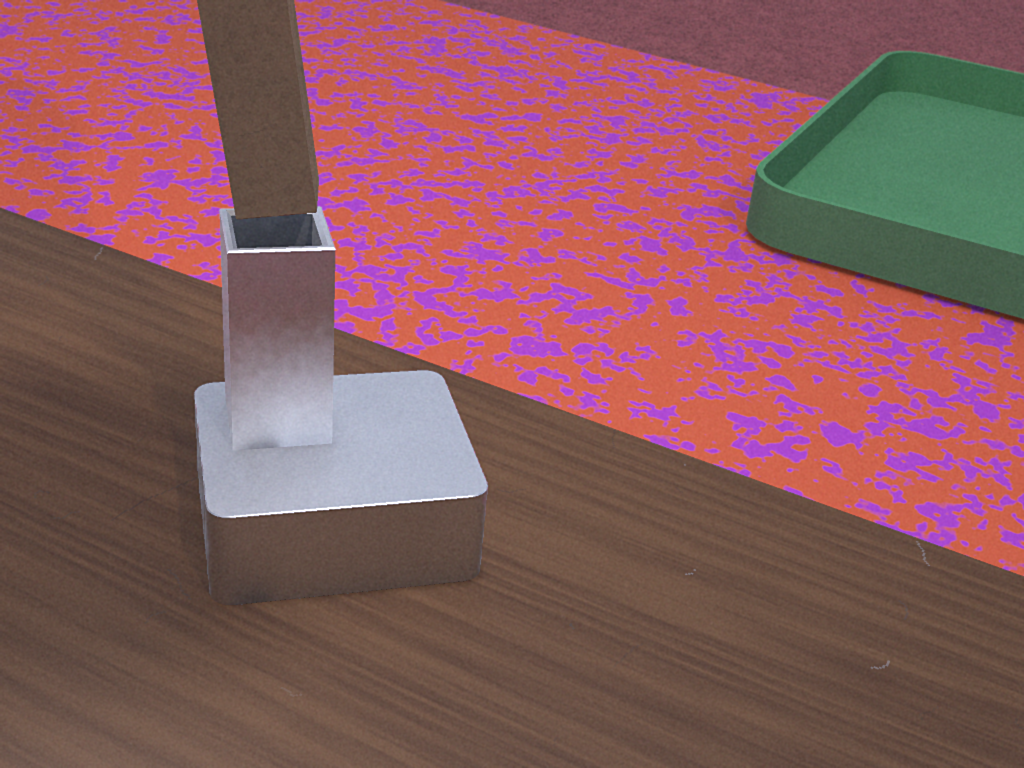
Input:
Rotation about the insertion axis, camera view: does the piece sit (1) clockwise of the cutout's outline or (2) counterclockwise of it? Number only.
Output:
1

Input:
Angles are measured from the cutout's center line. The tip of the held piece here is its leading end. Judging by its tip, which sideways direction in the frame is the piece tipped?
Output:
Right

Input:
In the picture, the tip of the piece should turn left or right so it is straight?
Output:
left

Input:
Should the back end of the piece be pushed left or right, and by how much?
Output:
Right, 8°

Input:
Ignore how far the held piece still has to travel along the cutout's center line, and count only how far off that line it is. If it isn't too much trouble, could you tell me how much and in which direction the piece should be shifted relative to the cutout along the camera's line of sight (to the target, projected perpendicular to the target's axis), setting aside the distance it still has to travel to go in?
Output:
2 mm toward the camera
